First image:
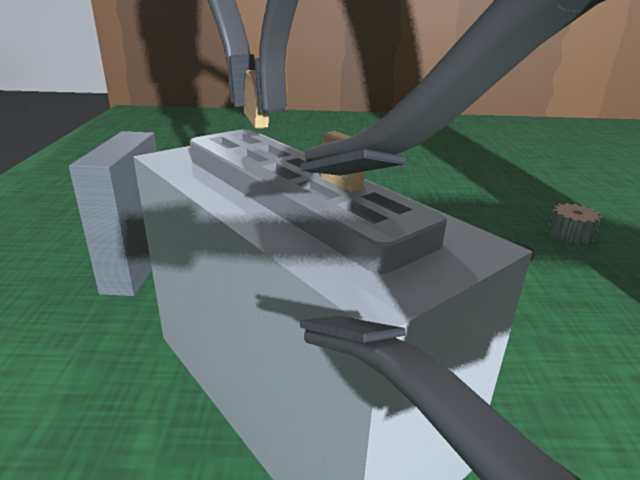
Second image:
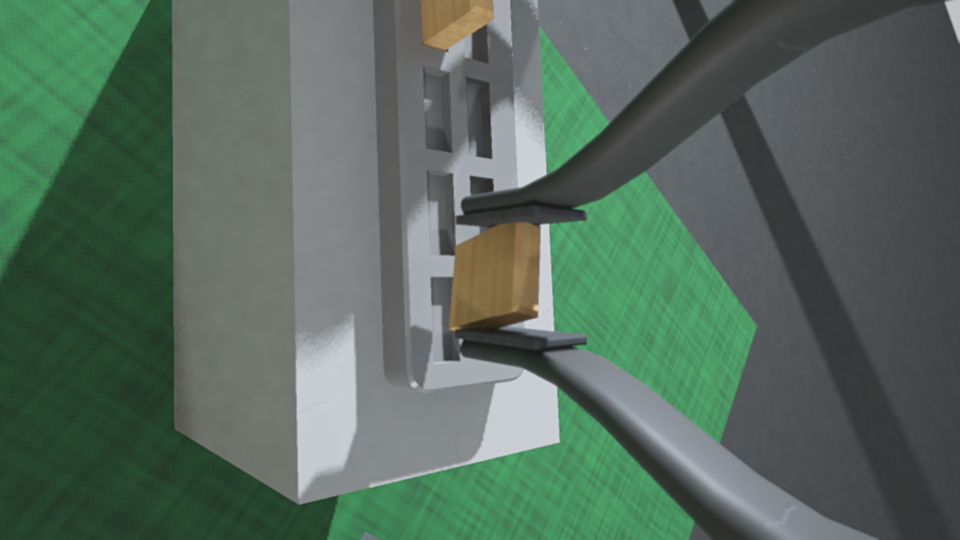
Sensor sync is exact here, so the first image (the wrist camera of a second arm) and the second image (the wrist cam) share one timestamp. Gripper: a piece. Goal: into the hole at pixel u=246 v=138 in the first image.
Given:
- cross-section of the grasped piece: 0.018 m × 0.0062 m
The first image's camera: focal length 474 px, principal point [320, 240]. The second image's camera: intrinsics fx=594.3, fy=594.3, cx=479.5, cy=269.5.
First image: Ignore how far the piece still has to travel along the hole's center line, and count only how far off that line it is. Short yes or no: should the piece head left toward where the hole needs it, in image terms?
Yes
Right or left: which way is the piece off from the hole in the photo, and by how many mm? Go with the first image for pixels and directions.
Right, 4.8 mm
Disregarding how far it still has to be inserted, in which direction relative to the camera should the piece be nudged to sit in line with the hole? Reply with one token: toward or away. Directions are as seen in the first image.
away
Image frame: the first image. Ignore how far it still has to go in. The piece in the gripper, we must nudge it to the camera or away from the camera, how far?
Away from the camera, 4.0 mm.
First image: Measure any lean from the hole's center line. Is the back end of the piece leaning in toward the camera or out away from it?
toward
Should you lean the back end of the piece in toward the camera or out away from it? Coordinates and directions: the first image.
away
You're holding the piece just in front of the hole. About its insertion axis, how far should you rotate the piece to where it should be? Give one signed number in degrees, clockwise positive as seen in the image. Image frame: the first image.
-14°
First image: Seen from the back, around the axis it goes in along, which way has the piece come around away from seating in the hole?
Clockwise
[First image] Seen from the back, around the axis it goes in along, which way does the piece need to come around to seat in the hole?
Counterclockwise
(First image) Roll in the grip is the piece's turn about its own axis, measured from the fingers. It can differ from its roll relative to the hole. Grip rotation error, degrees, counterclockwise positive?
-14°
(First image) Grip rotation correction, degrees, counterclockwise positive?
+14°
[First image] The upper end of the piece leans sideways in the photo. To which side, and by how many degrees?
Right, 5°
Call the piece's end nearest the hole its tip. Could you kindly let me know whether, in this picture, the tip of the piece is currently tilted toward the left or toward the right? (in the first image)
The tip is tilted toward the left.
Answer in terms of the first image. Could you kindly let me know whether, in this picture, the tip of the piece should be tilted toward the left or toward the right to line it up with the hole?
The tip should be tilted toward the right.
